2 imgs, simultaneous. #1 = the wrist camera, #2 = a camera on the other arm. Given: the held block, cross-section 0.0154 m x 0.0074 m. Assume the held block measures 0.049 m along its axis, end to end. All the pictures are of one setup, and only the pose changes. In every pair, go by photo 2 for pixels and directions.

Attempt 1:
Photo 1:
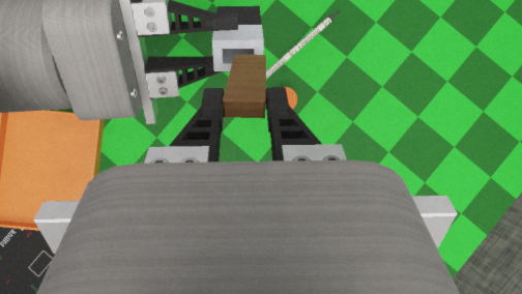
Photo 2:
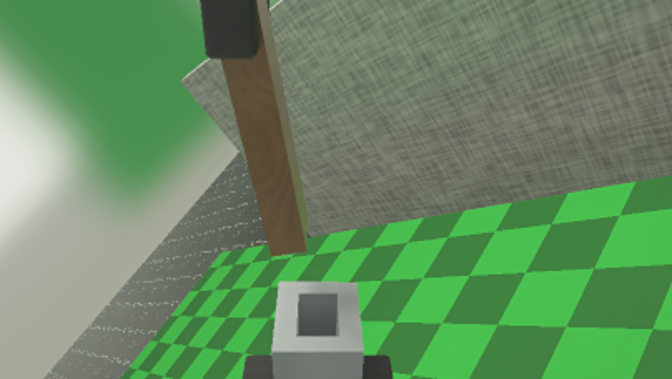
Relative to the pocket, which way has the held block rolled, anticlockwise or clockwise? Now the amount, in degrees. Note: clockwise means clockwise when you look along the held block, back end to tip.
0.0°
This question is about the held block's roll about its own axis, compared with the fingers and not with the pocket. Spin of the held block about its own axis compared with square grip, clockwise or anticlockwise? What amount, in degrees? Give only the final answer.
0.3° clockwise
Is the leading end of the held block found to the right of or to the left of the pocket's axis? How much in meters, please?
0.0057 m left
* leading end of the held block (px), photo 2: [290, 236]
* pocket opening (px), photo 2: [317, 313]
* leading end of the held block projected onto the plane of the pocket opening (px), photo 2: [292, 298]

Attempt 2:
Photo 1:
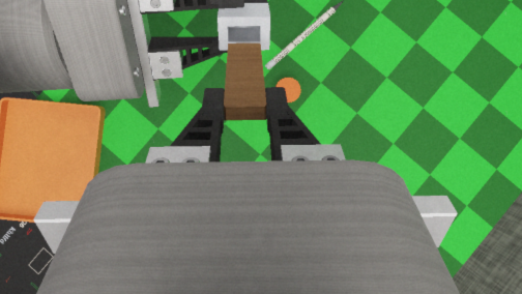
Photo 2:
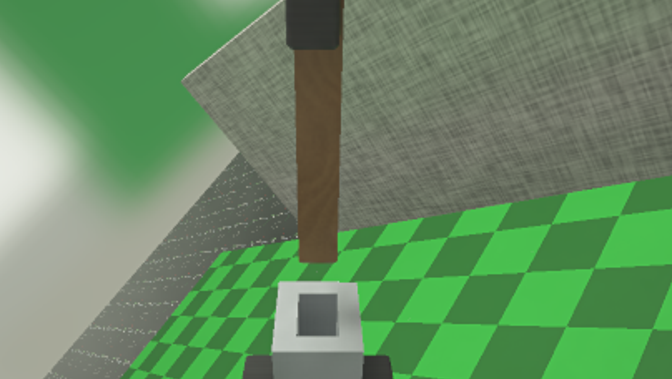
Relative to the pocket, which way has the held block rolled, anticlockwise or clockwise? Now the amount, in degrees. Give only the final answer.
0.0°
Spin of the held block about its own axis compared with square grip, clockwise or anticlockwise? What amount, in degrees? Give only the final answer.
0.0°
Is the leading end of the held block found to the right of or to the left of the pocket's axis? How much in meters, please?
0.0000 m
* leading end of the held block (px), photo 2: [318, 245]
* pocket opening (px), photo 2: [317, 313]
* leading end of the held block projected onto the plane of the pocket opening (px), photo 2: [317, 313]

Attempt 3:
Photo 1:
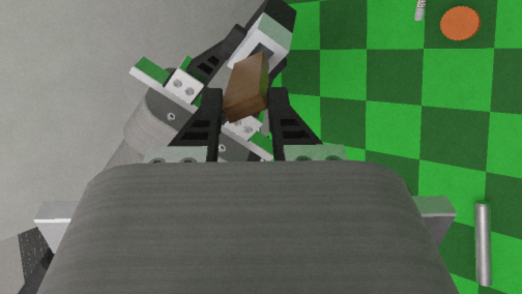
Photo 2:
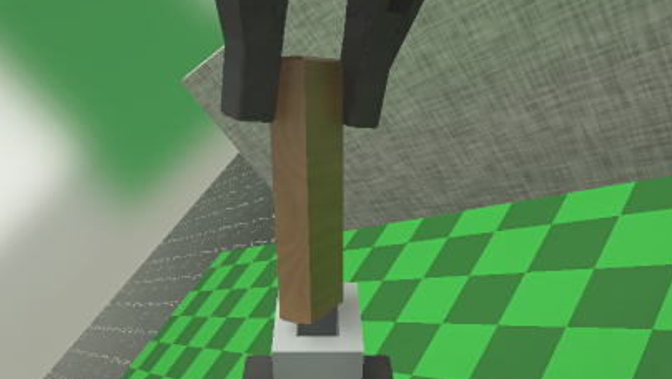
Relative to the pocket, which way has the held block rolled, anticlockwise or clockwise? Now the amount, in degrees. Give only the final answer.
27.6° clockwise
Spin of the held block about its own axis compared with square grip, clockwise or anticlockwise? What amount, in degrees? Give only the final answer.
25.8° anticlockwise
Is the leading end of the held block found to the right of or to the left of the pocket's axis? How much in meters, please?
0.0011 m left
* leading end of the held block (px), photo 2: [313, 312]
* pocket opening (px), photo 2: [317, 313]
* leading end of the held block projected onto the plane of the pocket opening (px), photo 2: [313, 320]

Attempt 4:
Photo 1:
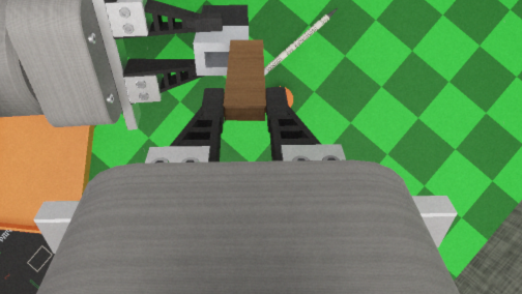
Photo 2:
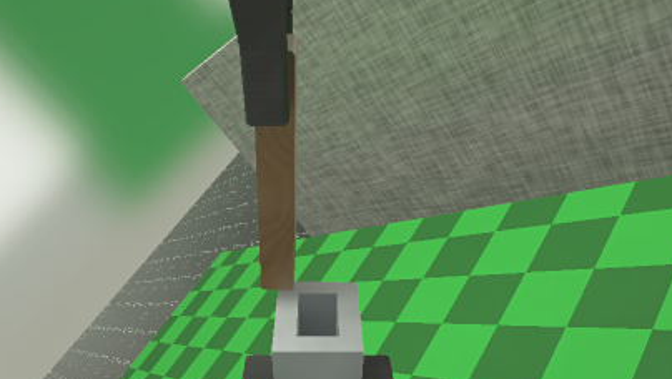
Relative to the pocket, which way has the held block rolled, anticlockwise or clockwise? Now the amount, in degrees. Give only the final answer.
0.0°
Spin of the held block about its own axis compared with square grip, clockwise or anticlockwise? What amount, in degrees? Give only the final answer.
0.0°
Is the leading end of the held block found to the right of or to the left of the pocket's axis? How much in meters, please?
0.0087 m left
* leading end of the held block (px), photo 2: [279, 273]
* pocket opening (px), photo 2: [317, 313]
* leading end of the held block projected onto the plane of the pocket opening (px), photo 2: [279, 284]

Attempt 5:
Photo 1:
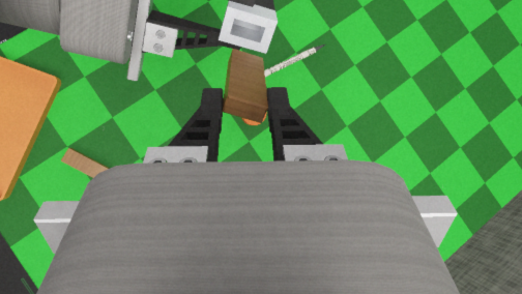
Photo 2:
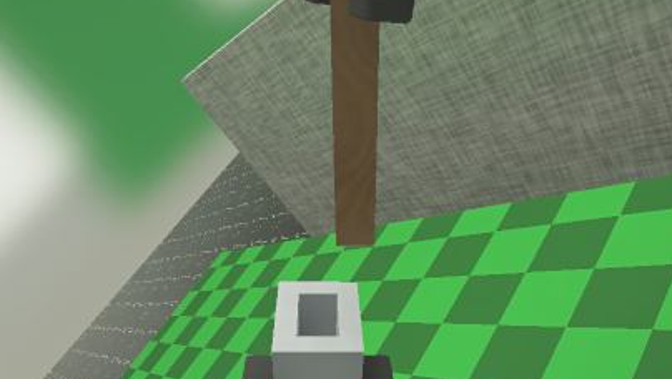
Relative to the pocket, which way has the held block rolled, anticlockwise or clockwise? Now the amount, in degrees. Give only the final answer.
2.4° clockwise
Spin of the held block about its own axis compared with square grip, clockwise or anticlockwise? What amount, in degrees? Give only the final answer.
19.5° clockwise
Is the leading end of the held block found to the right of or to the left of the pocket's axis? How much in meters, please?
0.0074 m right
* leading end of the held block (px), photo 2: [354, 230]
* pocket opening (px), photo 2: [317, 313]
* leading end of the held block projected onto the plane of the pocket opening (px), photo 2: [351, 310]
